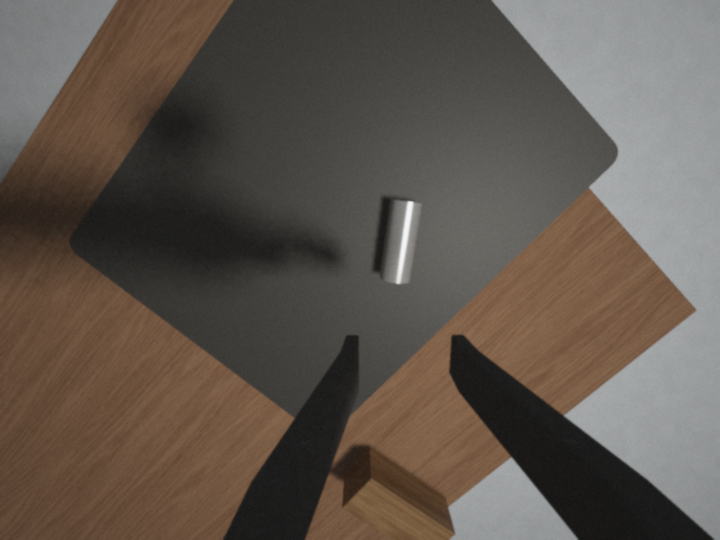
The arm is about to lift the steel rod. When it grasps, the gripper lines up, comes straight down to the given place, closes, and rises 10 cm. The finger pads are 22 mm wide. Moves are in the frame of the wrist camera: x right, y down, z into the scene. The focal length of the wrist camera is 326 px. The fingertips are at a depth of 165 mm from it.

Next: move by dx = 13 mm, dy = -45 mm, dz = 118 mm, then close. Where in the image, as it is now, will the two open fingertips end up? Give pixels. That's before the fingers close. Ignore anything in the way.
(374, 267) and (427, 266)

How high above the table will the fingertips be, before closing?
35 mm

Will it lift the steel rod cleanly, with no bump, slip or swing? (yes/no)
no

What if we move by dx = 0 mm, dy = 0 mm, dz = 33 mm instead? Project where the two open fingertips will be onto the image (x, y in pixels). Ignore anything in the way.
(359, 340) and (435, 340)

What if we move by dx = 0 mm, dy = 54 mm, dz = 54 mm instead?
(359, 414) and (427, 414)

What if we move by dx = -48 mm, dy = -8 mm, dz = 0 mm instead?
(264, 339) and (355, 339)

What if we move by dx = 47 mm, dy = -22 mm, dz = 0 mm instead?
(451, 311) and (542, 310)
